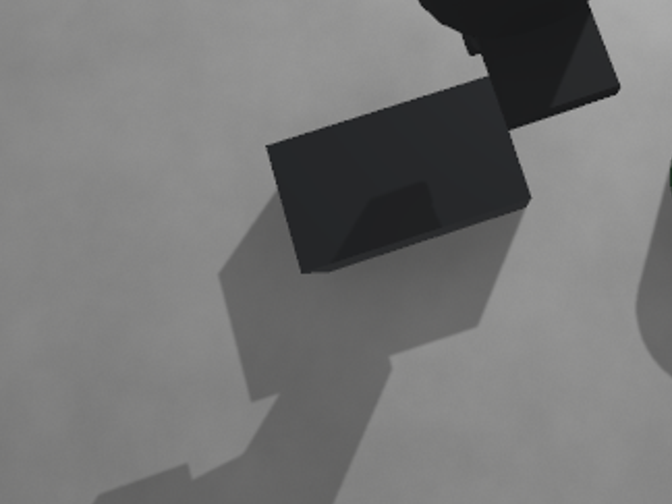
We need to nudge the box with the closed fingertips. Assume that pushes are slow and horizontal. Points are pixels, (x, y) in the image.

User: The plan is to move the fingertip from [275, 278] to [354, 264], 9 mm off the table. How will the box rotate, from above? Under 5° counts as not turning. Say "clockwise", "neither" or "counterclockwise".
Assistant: counterclockwise
